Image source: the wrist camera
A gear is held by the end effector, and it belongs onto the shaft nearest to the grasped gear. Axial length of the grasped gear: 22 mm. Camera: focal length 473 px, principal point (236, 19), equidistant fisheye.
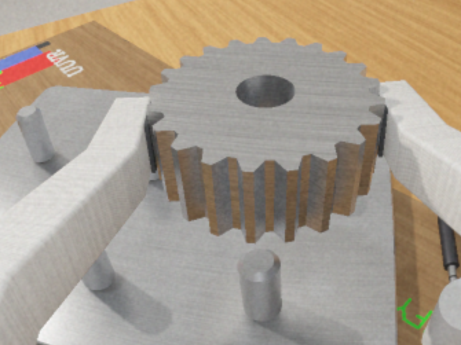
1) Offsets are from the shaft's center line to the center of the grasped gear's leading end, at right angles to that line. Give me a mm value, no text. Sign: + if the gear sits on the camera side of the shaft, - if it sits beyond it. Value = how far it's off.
-4.2
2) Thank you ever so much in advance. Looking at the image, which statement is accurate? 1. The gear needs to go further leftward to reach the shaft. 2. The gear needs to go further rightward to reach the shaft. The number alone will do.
1
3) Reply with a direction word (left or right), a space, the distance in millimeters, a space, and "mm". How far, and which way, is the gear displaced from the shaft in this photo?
right 4.4 mm
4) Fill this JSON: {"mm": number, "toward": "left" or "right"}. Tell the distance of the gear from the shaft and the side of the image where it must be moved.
{"mm": 4.4, "toward": "left"}
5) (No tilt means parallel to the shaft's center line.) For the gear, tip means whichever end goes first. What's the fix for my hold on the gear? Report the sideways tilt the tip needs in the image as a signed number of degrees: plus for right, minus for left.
2°
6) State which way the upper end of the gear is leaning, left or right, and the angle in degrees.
Right, 2 degrees
